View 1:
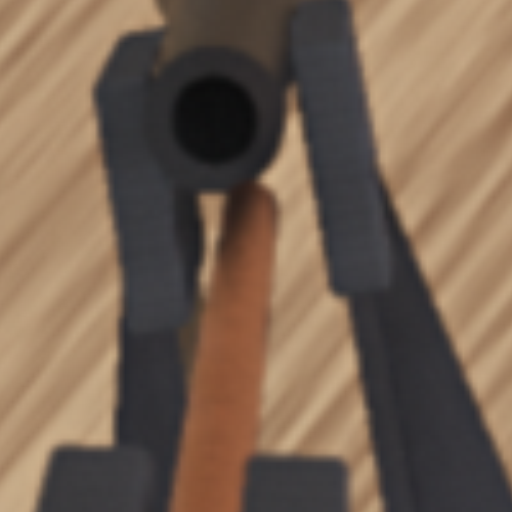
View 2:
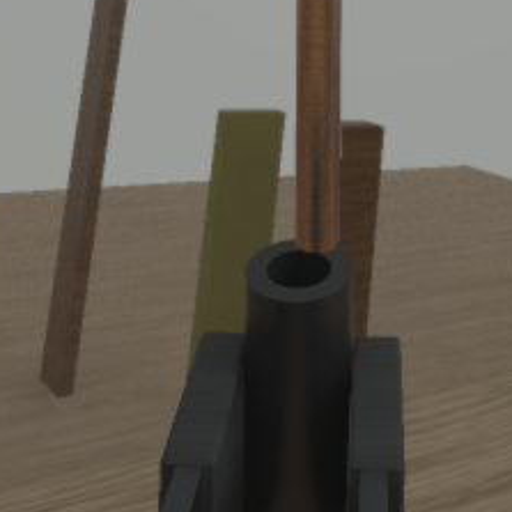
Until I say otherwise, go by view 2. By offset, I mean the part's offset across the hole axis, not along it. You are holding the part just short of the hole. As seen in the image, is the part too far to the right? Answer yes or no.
Yes

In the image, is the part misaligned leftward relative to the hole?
No

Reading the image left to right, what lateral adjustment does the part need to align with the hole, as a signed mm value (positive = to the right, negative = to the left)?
-2.5 mm

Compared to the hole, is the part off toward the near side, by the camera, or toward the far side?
Toward the near side, 7.0 mm.

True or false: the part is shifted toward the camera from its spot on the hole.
True

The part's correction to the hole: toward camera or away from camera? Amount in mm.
Away from camera, 7.0 mm.
